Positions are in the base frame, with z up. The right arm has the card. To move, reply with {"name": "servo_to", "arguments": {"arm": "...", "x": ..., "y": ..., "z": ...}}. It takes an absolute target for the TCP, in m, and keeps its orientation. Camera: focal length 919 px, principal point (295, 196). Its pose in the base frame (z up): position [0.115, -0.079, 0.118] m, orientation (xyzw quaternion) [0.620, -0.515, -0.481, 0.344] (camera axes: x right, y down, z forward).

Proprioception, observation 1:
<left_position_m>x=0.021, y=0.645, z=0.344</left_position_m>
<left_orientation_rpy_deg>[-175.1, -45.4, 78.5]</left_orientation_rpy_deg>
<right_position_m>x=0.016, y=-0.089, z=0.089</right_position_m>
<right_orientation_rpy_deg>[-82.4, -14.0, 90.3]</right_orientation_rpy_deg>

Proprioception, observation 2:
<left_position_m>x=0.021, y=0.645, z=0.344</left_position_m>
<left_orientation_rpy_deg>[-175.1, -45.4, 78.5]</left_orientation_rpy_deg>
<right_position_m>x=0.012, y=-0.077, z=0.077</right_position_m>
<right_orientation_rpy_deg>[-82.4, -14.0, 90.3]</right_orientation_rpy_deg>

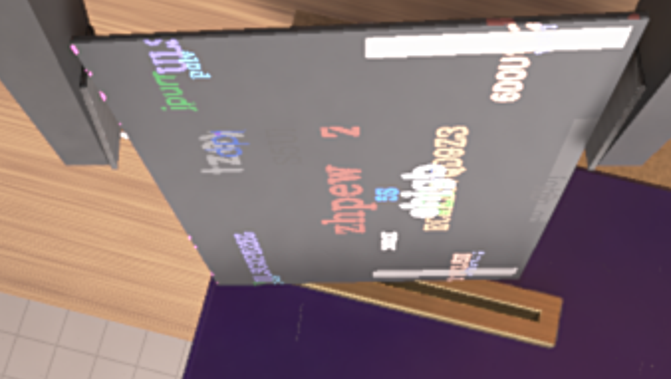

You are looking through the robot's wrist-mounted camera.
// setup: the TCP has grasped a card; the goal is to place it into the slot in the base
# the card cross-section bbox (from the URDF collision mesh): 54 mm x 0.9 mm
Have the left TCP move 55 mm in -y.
{"name": "servo_to", "arguments": {"arm": "left", "x": 0.021, "y": 0.590, "z": 0.344}}
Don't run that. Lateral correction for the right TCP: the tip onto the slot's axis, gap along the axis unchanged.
{"name": "servo_to", "arguments": {"arm": "right", "x": 0.012, "y": -0.084, "z": 0.073}}
